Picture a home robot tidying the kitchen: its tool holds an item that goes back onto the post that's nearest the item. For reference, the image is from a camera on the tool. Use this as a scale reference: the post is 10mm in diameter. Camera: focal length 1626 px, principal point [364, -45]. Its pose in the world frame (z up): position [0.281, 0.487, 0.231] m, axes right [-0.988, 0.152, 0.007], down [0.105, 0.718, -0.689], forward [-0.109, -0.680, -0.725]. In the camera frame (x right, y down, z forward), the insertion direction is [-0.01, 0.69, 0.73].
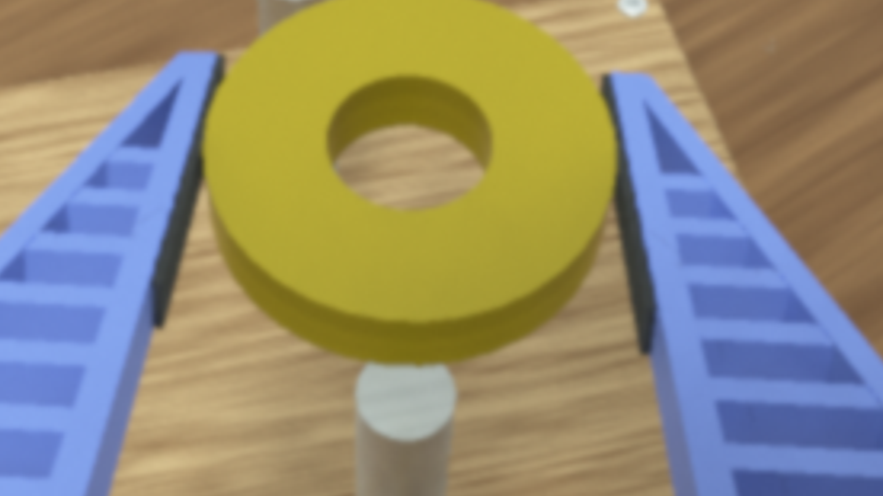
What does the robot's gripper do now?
It's lined up and straight, so push it straight on.
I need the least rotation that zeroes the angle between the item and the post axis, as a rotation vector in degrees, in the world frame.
[0, 0, 0]
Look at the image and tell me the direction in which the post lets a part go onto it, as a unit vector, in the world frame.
[0.00, 0.00, -1.00]
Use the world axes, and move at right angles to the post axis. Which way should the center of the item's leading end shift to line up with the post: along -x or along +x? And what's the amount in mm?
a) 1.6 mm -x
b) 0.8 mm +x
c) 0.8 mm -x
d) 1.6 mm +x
c
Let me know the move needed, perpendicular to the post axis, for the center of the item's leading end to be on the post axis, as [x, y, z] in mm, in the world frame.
[-0.8, -0.4, 0.0]
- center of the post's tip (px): [405, 393]
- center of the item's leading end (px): [407, 190]
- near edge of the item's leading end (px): [398, 368]
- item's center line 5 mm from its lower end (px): [409, 155]
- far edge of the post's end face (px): [407, 349]
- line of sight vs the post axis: 28 degrees
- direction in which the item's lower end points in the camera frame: [-0.01, 0.69, 0.73]
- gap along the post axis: 35.2 mm
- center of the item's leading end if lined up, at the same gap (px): [416, 186]
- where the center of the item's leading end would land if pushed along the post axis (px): [398, 397]
